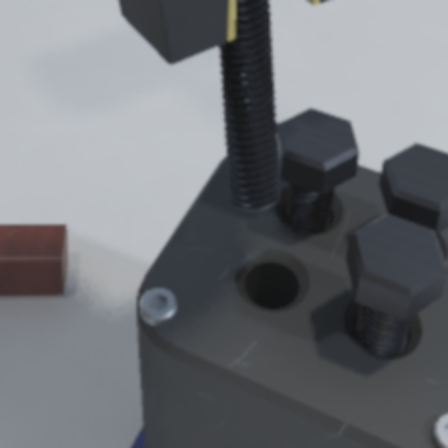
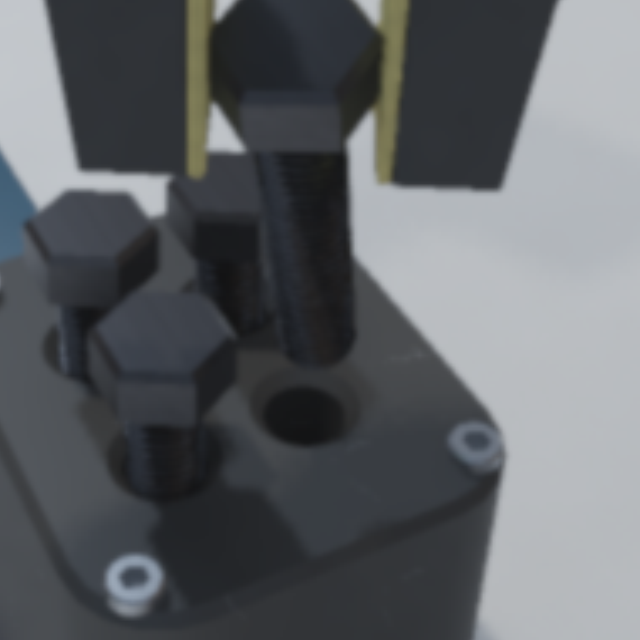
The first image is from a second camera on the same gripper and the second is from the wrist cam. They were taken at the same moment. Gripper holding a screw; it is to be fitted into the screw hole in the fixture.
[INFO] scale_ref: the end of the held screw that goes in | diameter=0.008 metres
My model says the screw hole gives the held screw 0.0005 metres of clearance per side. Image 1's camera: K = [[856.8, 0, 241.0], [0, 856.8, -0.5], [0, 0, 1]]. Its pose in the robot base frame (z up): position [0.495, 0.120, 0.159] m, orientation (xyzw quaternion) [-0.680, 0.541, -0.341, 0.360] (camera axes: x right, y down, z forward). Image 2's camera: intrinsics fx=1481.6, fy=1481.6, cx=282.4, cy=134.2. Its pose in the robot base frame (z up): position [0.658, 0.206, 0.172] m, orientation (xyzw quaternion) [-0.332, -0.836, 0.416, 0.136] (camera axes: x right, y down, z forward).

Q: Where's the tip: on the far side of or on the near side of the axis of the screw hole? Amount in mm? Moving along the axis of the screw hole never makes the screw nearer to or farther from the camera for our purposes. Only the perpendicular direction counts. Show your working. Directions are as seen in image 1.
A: Image 1: tip at [255, 198], screw hole at [272, 279]
Image 2: tip at [316, 336], screw hole at [304, 405]
Let g be the gap along the axis, d the offset away from image 1's camera, and s the offset to the right in image 1
s ≈ -3.6 mm
In image 1 it looks 11.3 mm out along the axis: 0.6 g + 0.8 d + 0.02 s = 11.3
In image 2 it looks 6.7 mm out along the axis: 0.7 g - 0.56 d + 0.45 s = 6.7
Solving: g = 14.5 mm, d = 3.3 mm
So: Far side, 3.3 mm

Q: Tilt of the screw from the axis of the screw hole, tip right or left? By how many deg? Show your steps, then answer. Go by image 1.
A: Tip at [255, 198]
30 mm back along its center line: [243, 13]
If it were straight, that would be at [265, 43]
The difference has a component of 25.5 px left
At about 7.36 px/mm, that's 25.5 / 7.36 = 3.5 mm
Its rear end leans asin(3.5 / 30) = 7° that way, so its tip points right
So: Right, 7°

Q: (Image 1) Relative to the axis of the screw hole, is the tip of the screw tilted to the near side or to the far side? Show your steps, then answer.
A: If it were straight, the screw would be seen about 41° from end-on
It's seen about 57° from end-on
Its rear end leans 57 - 41 = 16° to the far side, so its tip points to the near side
So: Near side
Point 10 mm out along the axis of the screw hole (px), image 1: [275, 238]
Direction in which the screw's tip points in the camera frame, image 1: [0.06, 0.94, 0.33]
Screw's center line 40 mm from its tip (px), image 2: [294, 68]
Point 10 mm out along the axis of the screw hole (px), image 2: [309, 336]
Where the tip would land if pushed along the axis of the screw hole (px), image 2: [310, 440]
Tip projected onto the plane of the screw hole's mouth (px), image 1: [251, 259]

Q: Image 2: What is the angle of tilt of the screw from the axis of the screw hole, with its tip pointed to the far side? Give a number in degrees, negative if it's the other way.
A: 16

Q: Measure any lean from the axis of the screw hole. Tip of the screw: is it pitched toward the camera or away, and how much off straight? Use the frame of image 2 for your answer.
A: Away, 16°
